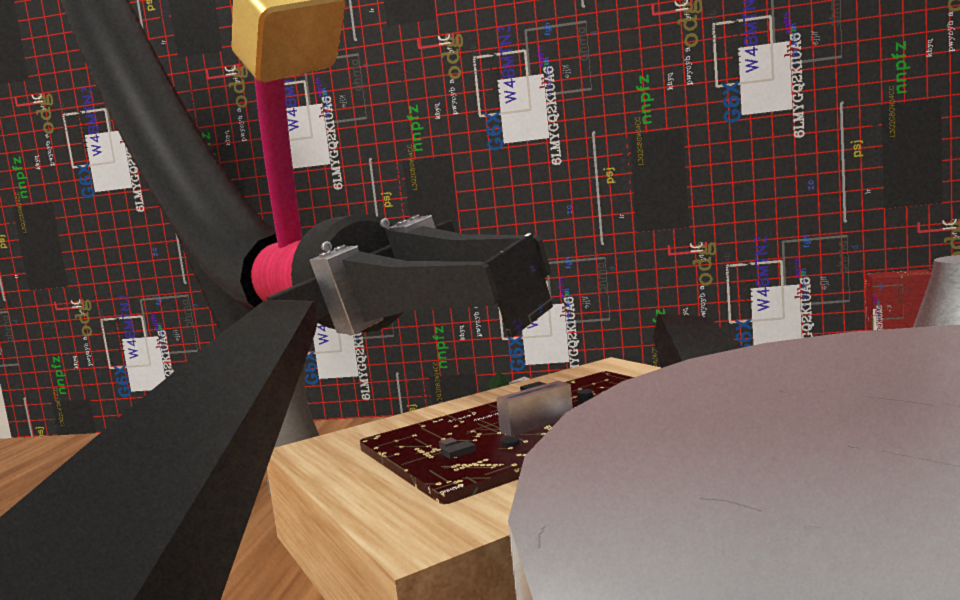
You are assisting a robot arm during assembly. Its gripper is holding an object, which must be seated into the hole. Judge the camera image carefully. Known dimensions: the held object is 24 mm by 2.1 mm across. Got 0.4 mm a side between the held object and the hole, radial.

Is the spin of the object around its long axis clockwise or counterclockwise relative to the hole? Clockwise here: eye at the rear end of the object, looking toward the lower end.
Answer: counterclockwise

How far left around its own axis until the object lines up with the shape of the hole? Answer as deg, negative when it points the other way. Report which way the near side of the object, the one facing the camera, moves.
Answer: +9

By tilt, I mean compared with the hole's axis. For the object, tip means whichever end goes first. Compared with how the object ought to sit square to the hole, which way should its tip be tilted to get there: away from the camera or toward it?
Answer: Toward it

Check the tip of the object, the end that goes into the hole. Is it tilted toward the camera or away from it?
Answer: Away from it

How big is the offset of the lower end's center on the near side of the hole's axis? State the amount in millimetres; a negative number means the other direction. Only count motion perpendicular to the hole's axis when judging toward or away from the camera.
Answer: +2

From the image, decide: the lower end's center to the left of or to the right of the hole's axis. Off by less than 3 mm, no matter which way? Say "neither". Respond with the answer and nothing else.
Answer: neither

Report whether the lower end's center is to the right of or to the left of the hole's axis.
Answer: right

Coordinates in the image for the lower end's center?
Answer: (531, 321)

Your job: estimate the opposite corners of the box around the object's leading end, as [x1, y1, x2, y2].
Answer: [508, 306, 553, 338]

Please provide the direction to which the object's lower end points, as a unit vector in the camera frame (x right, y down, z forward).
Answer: [0.29, 0.87, 0.40]

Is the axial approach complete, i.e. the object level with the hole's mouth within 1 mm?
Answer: no

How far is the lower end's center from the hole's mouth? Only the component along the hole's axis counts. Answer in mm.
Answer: 28 mm

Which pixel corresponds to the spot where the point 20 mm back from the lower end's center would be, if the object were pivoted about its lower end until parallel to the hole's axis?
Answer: (526, 270)

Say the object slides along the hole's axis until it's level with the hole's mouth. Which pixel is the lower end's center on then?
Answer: (538, 391)

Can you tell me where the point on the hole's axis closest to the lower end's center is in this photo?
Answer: (527, 321)

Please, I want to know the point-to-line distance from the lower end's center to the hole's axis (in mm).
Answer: 3

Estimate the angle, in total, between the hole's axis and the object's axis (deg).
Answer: 20
